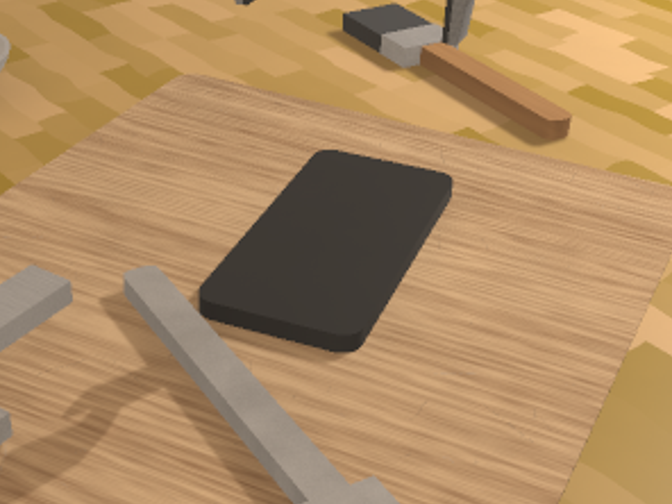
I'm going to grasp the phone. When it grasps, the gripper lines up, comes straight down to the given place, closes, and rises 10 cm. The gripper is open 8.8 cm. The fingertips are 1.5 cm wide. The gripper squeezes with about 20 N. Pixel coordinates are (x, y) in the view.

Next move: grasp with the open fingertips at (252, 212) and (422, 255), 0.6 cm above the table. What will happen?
It's held firmly, and lifts cleanly.
